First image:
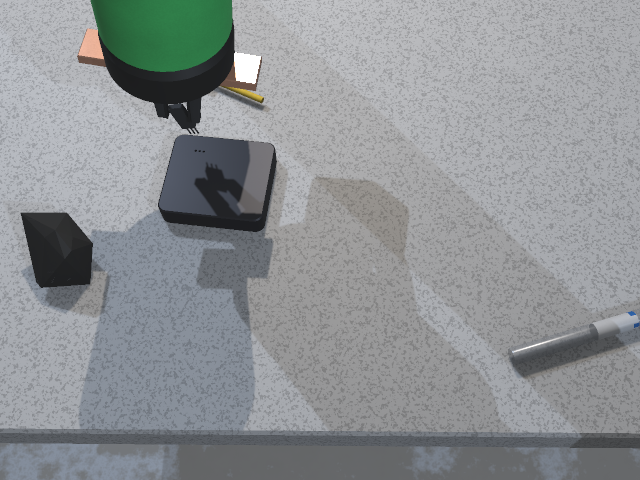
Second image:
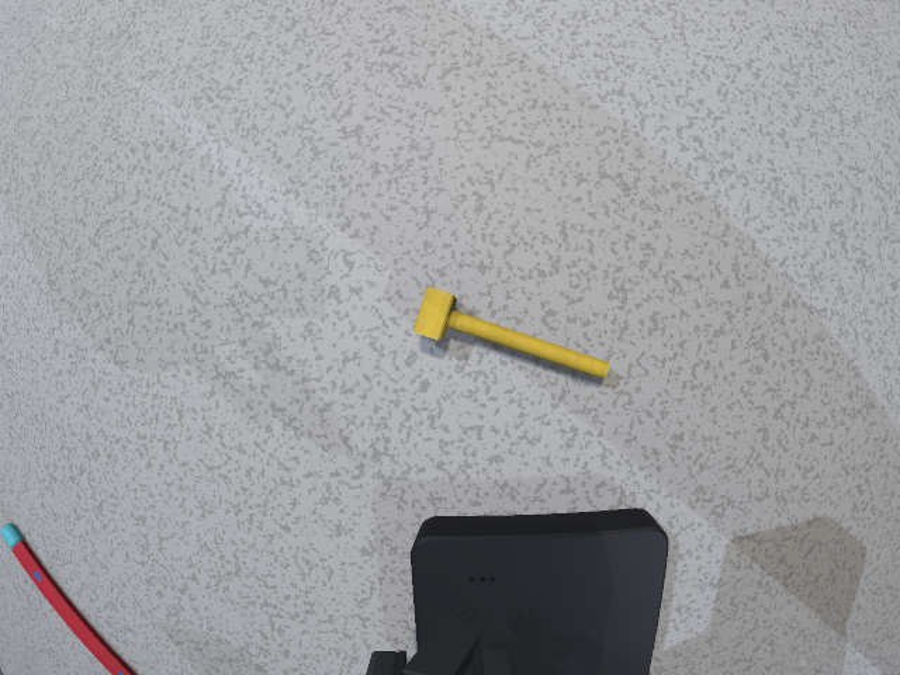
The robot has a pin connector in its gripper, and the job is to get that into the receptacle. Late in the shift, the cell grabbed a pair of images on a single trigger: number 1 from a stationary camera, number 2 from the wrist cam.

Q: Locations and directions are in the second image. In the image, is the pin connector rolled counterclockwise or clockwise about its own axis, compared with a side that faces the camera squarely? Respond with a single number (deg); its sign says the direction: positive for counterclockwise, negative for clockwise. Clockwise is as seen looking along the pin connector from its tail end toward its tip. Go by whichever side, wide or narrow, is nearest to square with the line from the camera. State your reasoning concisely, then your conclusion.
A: Across its tip, its midline runs from [463, 606] to [490, 611]
Square to the camera, that would run from [464, 601] to [489, 616]
So it's rolled about 27° counterclockwise
So: 27
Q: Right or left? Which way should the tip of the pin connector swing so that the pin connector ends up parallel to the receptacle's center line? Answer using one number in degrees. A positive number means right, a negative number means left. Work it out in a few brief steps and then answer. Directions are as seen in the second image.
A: Tip at [476, 609]
20 mm back along its center line: [440, 663]
If it were straight, that would be at [472, 667]
The difference has a component of 32.1 px left
At about 5.71 px/mm, that's 32.1 / 5.71 = 5.6 mm
Its tail end leans asin(5.6 / 20) = 16° that way, so its tip points right
So: -16
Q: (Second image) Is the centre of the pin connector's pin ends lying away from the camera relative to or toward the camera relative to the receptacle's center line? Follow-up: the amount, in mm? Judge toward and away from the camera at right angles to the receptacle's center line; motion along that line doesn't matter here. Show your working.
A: The second image: tip at [476, 609], receptacle at [482, 579]
The first image: tip at [194, 133], receptacle at [199, 151]
Let g be the gap along the axis, d the offset away from the second image's camera, and s the offset to the right in the second image
s ≈ -0.8 mm
In the second image it looks 6.5 mm out along the axis: 0.5 g + 0.87 d + 0.01 s = 6.5
In the first image it looks 10.9 mm out along the axis: 0.58 g - 0.71 d - 0.4 s = 10.9
Solving: g = 16.1 mm, d = -1.8 mm
So: toward, 1.8 mm
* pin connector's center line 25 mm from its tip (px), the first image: [175, 107]
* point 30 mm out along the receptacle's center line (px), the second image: [477, 654]
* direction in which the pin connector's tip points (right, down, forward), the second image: [0.37, -0.02, 0.93]
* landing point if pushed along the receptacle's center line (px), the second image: [479, 573]
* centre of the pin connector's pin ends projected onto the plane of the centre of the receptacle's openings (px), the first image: [199, 148]
